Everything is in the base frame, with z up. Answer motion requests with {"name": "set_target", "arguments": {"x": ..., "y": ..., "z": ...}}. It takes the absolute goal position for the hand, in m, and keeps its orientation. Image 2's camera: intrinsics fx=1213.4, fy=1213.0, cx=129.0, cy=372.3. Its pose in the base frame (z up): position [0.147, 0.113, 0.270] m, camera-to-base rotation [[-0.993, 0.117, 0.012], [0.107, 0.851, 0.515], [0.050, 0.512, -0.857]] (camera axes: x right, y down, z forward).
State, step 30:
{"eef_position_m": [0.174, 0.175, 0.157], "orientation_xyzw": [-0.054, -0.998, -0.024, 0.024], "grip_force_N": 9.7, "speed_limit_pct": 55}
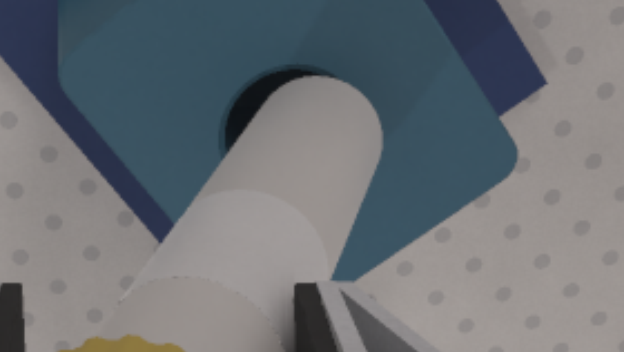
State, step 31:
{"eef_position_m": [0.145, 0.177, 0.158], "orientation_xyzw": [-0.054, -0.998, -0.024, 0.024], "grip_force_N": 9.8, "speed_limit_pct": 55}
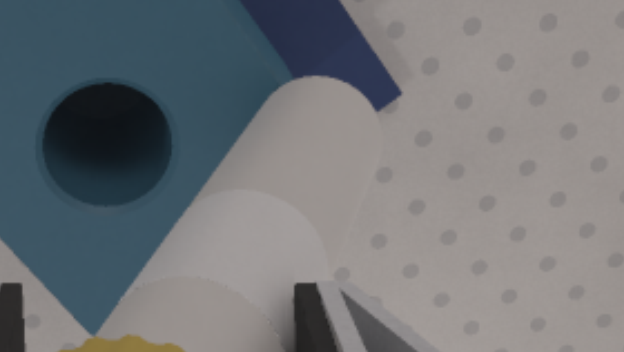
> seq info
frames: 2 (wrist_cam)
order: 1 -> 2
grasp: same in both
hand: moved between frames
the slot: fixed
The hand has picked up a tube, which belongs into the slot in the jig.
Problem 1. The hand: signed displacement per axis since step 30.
[-0.029, 0.002, 0.001]
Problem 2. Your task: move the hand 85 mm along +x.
{"name": "set_target", "arguments": {"x": 0.230, "y": 0.177, "z": 0.158}}
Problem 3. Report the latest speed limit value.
55%
